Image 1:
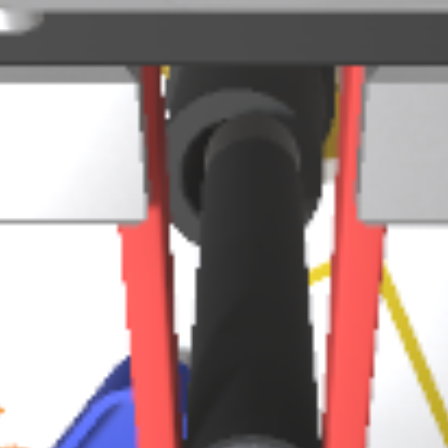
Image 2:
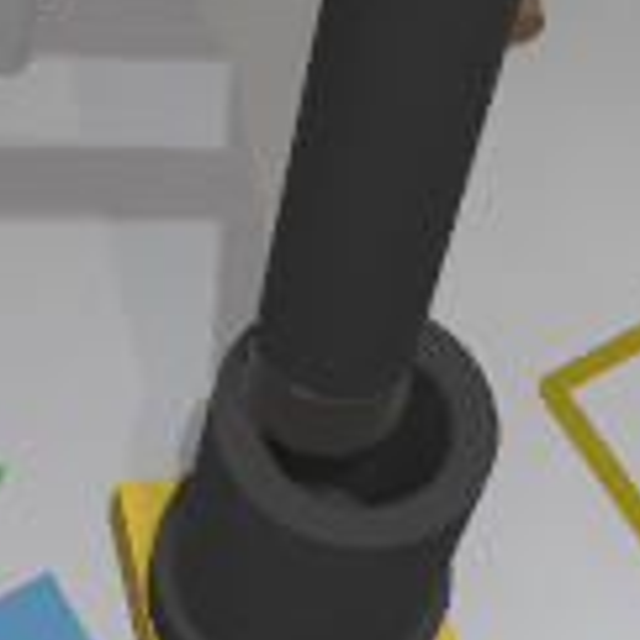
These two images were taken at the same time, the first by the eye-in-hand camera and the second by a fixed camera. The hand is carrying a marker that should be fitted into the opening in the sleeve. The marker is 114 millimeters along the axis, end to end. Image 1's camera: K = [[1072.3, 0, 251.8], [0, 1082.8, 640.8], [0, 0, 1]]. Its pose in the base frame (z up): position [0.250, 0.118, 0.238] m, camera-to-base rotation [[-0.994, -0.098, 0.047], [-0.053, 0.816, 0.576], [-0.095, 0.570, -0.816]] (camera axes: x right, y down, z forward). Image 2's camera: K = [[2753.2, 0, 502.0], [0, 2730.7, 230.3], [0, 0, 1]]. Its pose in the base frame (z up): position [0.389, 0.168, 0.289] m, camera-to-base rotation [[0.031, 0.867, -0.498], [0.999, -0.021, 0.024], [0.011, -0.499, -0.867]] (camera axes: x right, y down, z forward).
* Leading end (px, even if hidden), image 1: [252, 160]
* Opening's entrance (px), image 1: [239, 179]
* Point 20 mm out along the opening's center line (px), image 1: [231, 235]
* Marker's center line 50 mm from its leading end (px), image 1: [252, 310]
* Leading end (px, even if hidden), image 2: [322, 392]
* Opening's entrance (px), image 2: [356, 417]
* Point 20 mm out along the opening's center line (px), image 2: [393, 315]
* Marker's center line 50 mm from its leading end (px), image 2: [400, 79]
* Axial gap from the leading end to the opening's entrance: 0.6 mm
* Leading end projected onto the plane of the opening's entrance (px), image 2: [321, 395]
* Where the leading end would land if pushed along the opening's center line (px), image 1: [252, 159]
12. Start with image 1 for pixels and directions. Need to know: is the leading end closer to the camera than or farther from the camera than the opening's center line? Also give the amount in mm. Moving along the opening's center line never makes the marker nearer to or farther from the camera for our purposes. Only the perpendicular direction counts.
Closer, 3.7 mm
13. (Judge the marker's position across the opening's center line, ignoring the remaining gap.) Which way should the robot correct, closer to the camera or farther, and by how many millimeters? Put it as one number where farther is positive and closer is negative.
+3.7 mm
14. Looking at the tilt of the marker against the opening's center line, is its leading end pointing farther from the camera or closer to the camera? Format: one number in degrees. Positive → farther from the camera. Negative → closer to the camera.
2
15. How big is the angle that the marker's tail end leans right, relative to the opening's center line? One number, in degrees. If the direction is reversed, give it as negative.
3
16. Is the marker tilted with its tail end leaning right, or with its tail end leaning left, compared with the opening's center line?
Right
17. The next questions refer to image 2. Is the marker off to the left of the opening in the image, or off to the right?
It's off to the left.
